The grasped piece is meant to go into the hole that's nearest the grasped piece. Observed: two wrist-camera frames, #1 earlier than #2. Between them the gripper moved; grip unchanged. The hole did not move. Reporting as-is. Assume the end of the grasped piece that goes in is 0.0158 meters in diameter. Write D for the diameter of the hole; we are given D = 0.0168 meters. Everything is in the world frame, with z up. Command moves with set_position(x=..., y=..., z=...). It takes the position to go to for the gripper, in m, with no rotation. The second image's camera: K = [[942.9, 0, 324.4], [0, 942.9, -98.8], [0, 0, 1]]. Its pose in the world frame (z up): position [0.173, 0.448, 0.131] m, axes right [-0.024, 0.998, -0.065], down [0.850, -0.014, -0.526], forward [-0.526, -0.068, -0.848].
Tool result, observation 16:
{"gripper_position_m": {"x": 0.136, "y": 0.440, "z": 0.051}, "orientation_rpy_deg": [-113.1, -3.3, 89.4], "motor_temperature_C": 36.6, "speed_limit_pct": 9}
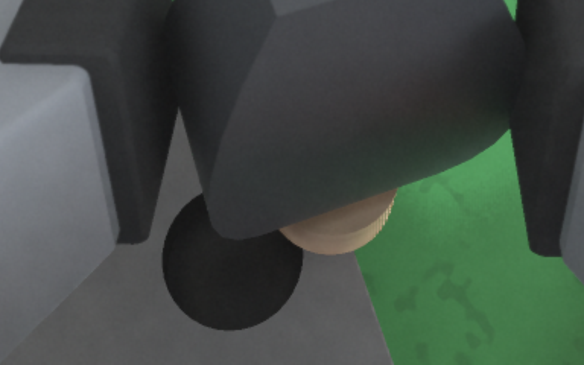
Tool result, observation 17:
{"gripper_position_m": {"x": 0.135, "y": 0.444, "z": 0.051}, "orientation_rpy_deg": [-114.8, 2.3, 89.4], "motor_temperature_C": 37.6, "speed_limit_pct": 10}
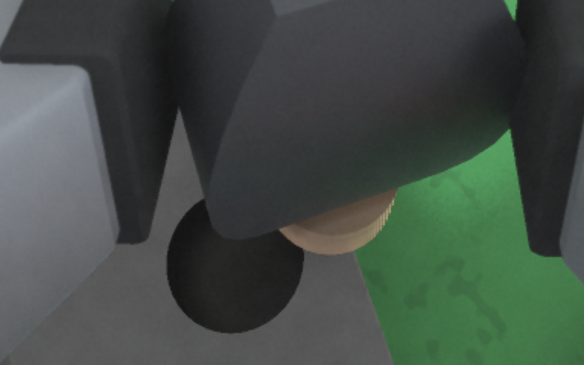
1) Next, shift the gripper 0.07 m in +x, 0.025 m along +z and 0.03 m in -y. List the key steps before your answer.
Now at {"x": 0.135, "y": 0.444, "z": 0.051}
Move by {"x": 0.070, "y": -0.030, "z": 0.025}
x: 0.135 + 0.070 = 0.205
y: 0.444 - 0.030 = 0.414
z: 0.051 + 0.025 = 0.076
=> set_position(x=0.205, y=0.414, z=0.076)

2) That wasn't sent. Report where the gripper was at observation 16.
{"x": 0.136, "y": 0.440, "z": 0.051}
